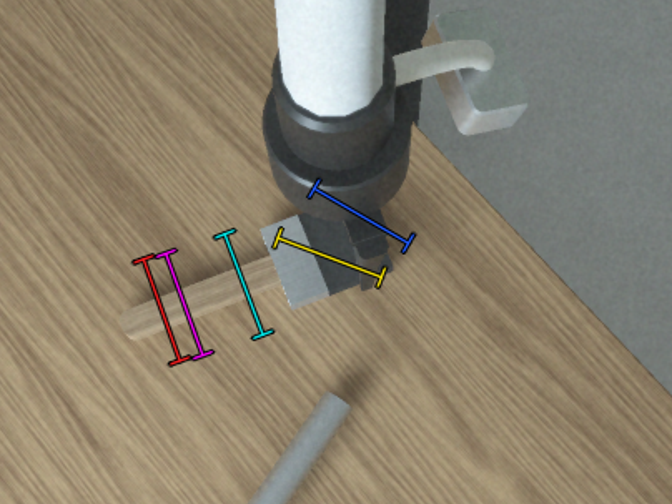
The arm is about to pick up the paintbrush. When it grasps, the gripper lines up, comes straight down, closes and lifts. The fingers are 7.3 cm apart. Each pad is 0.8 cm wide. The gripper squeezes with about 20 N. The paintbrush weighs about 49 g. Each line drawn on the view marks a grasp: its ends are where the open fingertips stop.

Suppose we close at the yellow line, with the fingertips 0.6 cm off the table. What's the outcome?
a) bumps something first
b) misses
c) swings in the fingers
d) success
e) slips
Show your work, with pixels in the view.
Open fingertips: (277, 238) and (381, 277)
Way in: a finger hits the paintbrush at (272, 238).
Answer: a
